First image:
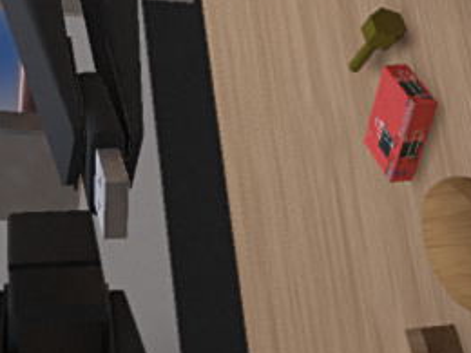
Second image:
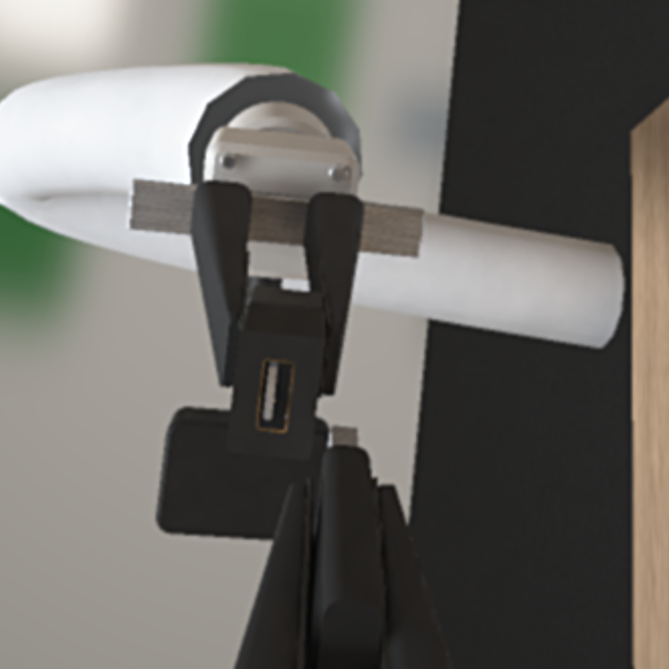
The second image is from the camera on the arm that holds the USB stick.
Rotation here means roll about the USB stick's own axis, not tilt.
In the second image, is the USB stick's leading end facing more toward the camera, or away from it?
Away

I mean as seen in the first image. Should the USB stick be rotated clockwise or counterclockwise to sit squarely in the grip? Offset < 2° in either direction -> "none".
Clockwise

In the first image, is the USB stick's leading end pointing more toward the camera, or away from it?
Toward

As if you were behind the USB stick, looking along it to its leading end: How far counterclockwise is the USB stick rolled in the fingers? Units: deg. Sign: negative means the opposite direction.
-7

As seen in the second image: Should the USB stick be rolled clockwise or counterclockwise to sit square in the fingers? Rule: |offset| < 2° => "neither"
Counterclockwise
